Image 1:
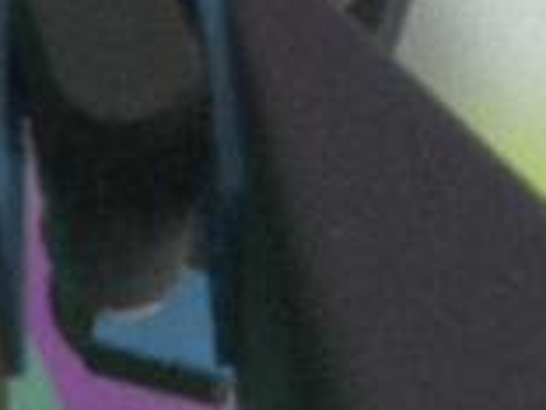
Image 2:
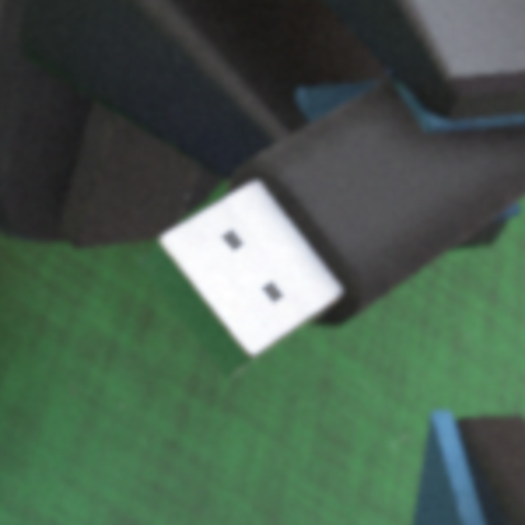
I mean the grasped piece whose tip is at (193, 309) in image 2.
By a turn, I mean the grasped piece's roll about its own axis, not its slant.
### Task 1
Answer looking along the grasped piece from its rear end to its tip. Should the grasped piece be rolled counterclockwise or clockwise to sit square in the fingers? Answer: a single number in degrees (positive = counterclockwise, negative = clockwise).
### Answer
-16
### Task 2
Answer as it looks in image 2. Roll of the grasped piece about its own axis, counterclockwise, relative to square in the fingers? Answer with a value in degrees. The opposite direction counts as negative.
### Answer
-16
